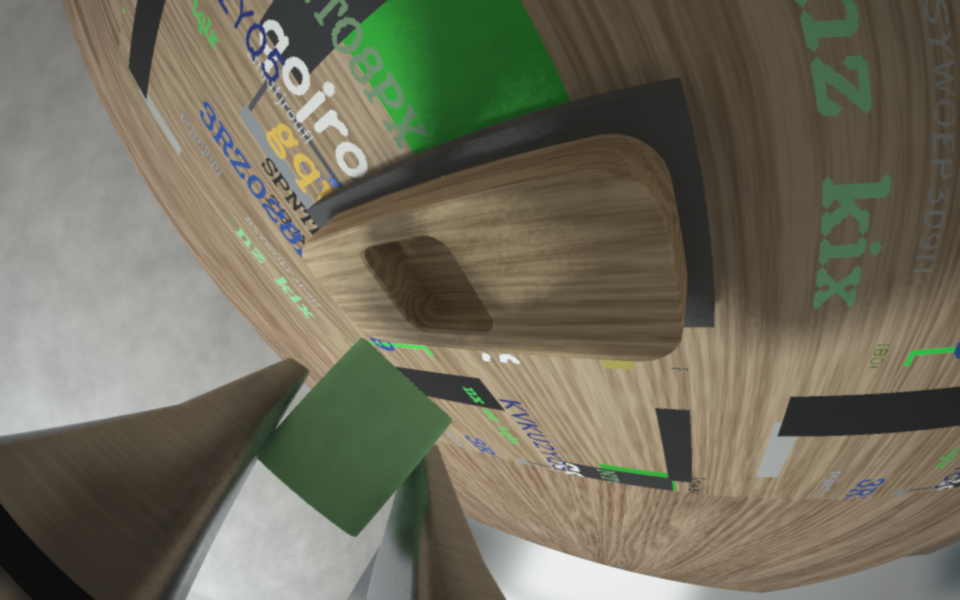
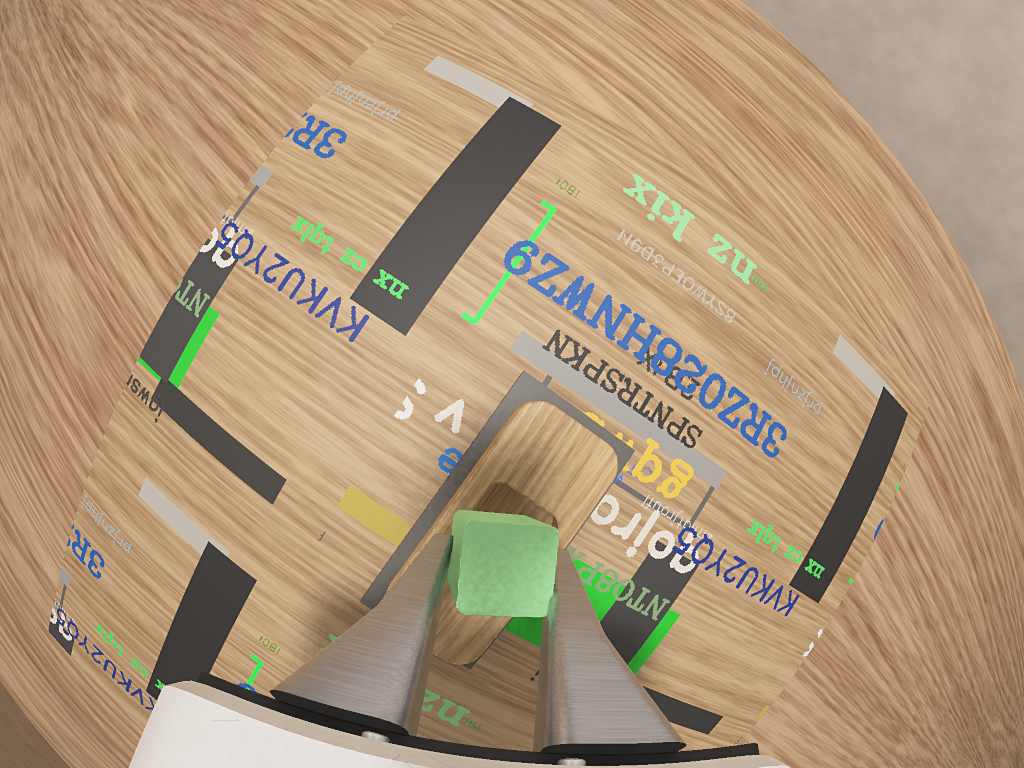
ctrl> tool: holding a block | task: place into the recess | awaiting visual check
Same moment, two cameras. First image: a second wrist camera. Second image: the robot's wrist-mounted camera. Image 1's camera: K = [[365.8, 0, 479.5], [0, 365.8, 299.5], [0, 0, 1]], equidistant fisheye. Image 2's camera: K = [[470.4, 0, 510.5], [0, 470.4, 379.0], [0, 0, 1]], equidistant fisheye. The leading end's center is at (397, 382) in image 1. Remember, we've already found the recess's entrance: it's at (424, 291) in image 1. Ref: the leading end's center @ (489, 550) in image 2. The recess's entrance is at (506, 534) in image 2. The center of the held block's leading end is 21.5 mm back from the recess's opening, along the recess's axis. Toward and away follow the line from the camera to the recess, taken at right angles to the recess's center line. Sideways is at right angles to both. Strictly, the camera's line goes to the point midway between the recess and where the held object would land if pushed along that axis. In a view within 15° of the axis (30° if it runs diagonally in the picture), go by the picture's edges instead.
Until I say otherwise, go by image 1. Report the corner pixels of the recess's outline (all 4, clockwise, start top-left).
(356, 251), (437, 234), (499, 334), (415, 329)

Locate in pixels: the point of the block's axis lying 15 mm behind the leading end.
(350, 436)

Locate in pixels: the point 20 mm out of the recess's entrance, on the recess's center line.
(375, 357)

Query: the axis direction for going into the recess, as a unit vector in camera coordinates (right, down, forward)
[0.43, -0.70, 0.57]

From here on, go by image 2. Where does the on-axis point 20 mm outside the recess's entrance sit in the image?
(511, 551)

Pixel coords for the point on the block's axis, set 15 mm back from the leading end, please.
(498, 560)

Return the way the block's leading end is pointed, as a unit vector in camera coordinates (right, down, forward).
[-0.20, 0.19, 0.96]

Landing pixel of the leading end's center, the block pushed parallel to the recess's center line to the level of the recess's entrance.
(487, 531)

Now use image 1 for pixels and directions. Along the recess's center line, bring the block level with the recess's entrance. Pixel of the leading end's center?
(446, 309)

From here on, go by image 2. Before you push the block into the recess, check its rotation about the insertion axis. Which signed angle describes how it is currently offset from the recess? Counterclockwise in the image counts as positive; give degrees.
+29°

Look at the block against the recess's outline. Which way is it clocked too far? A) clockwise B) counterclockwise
B

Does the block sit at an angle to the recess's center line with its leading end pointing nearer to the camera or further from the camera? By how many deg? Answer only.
7° further

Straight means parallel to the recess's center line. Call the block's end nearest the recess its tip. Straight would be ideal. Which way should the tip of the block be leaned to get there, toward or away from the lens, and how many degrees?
Toward the lens, 7°

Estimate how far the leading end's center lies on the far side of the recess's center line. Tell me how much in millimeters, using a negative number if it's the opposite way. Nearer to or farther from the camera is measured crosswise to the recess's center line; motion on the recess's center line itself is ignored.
-2.0

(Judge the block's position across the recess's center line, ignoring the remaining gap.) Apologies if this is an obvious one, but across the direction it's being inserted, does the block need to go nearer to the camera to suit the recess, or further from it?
further

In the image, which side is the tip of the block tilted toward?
Left

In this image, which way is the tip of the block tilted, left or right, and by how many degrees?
Left, 9 degrees

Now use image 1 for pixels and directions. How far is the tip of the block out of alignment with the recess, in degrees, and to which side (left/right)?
7 degrees, right

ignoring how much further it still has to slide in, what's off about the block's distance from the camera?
it's too far

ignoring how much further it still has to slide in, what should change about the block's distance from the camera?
make it closer
